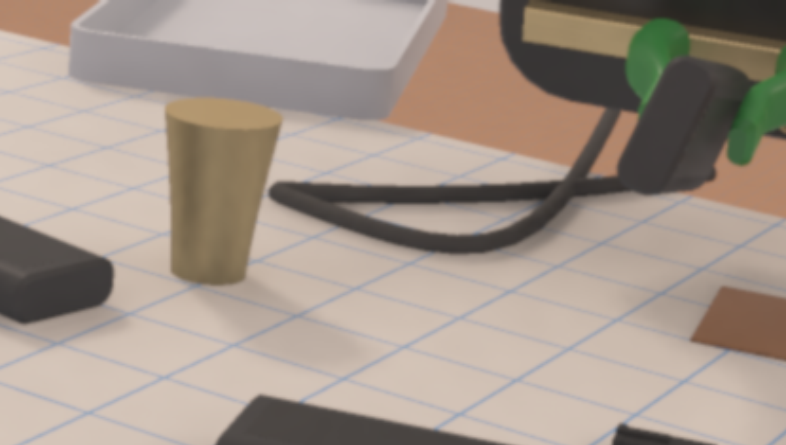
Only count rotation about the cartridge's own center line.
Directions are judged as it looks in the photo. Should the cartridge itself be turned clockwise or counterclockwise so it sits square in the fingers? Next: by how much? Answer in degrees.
counterclockwise, 15°
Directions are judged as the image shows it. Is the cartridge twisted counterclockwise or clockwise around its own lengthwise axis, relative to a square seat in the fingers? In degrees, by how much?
clockwise, 15°
